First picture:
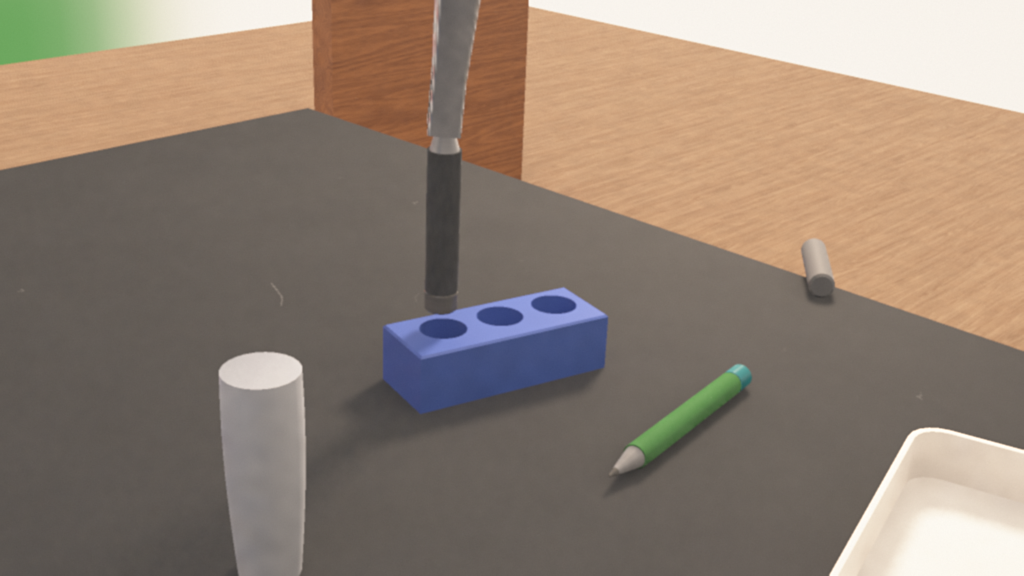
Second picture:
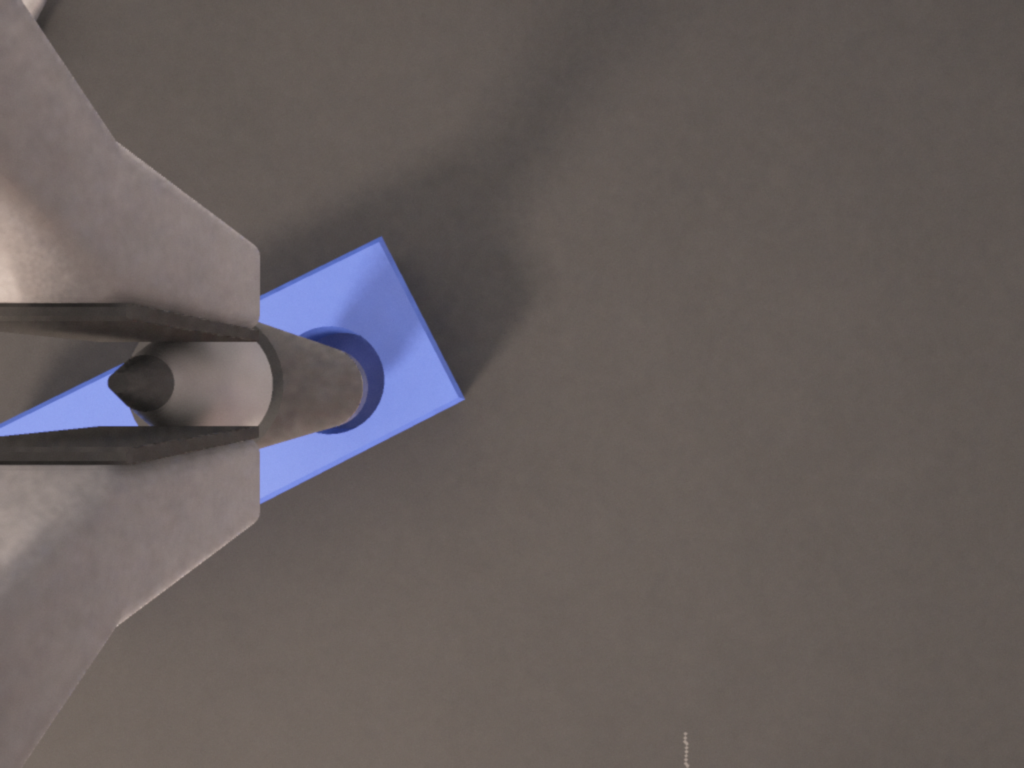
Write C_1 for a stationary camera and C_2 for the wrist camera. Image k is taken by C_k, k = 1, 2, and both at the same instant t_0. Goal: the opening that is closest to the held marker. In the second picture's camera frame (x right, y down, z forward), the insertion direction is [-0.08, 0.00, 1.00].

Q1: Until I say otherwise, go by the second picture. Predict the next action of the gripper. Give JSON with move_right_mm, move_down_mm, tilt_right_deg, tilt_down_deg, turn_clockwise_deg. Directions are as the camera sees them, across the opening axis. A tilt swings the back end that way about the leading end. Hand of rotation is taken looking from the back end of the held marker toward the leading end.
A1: {"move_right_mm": -1.3, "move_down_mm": -1.6, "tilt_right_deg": 0, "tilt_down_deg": 0, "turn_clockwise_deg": 0}
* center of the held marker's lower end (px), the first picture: (440,308)
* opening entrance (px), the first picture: (443,328)
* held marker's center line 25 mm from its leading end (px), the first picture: (441,262)
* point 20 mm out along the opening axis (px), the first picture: (443,291)
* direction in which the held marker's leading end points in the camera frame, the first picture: [-0.04, 0.91, 0.40]
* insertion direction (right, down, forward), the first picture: [-0.04, 0.92, 0.39]
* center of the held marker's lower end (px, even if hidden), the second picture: (329,387)
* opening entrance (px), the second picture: (329,380)
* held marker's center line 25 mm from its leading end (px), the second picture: (306,387)
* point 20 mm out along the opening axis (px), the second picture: (314,379)
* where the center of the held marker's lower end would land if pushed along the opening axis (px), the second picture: (335,387)
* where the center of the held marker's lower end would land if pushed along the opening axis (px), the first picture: (440,327)
